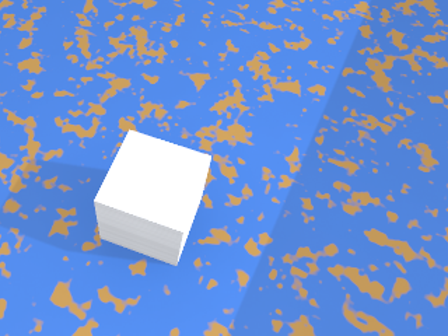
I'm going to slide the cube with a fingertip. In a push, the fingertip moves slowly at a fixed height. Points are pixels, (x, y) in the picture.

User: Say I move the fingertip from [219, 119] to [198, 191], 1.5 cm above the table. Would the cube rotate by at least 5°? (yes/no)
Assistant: yes
